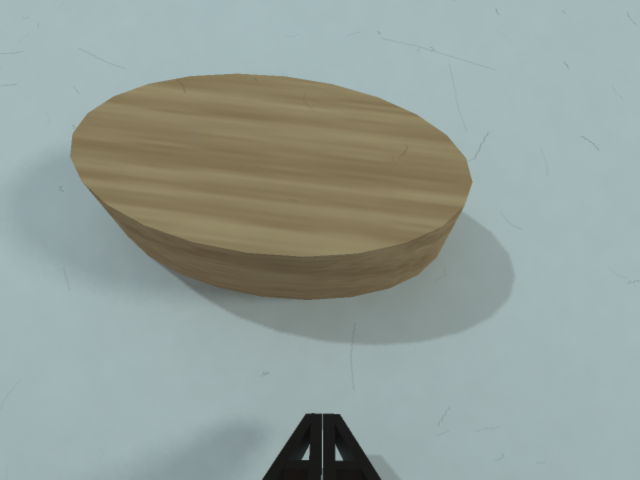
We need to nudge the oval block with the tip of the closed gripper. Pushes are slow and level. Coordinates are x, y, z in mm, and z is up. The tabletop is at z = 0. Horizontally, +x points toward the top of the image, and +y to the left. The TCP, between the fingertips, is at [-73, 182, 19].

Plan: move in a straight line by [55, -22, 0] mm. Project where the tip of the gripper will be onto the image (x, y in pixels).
[399, 216]

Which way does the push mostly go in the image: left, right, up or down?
up

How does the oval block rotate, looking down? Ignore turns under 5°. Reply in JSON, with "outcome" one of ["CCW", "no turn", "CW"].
{"outcome": "CCW"}
